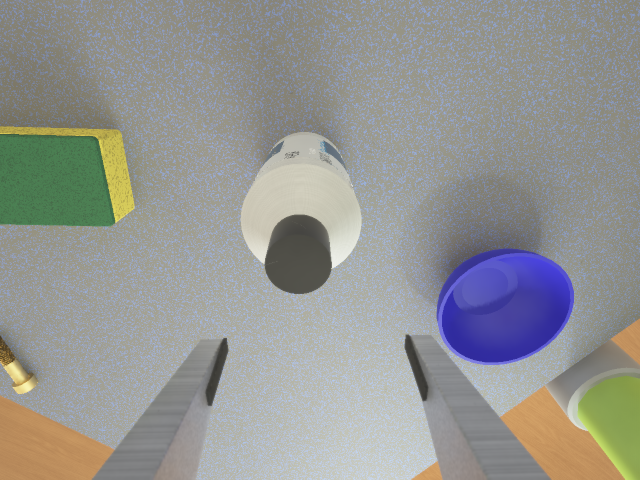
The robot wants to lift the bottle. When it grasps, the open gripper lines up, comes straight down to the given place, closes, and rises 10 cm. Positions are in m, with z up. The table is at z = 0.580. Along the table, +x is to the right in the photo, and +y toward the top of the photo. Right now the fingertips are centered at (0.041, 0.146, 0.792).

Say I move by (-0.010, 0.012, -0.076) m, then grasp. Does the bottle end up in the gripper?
No.
